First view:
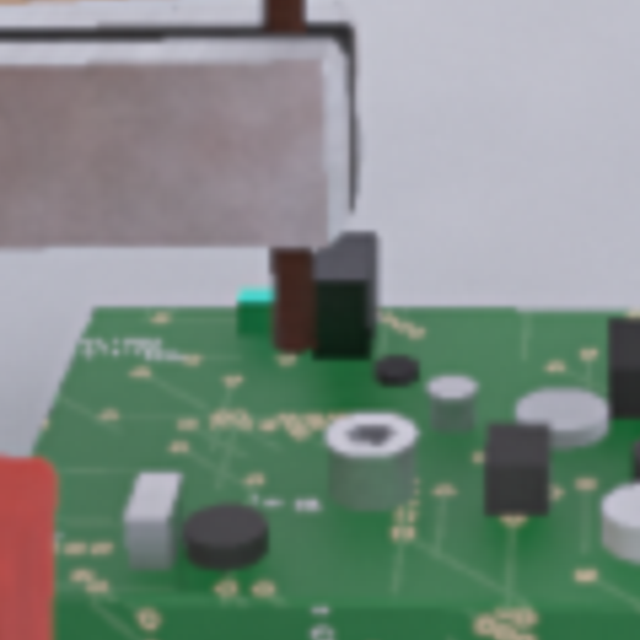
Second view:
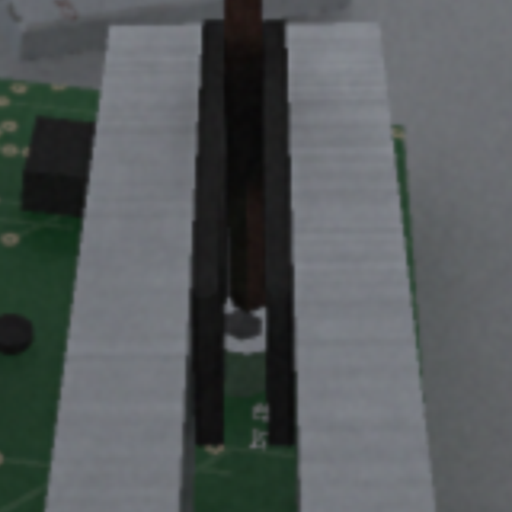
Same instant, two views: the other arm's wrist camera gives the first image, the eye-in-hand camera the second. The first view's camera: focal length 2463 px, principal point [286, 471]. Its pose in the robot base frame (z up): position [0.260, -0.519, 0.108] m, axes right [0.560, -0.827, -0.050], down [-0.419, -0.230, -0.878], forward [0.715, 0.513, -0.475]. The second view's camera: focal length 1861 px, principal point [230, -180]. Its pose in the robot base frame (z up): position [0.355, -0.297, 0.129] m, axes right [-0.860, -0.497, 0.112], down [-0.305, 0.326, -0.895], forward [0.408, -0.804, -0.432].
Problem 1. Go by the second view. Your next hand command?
Tilt the held piece's rear end 8 degrees to the right, pivoting on its tip. Move the held piece 6.0 mm away from the viewer. Then push it straight in.
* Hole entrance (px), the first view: [371, 434]
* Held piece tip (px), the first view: [294, 349]
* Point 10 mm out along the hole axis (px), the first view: [366, 324]
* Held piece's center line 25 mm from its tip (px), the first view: [284, 42]
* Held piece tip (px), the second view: [248, 302]
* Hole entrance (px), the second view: [241, 324]
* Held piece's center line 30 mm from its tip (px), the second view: [243, 6]
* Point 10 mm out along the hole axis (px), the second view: [254, 238]
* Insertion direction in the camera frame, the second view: [-0.11, 0.89, 0.43]
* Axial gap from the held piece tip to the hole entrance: 7.7 mm
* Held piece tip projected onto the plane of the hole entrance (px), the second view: [238, 370]
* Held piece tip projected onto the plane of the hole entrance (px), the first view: [299, 433]
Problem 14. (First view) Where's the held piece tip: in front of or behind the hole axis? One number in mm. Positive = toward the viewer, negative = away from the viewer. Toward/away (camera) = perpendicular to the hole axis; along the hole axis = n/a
-0.7
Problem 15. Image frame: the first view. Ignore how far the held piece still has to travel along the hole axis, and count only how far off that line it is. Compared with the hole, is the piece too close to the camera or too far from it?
Too far
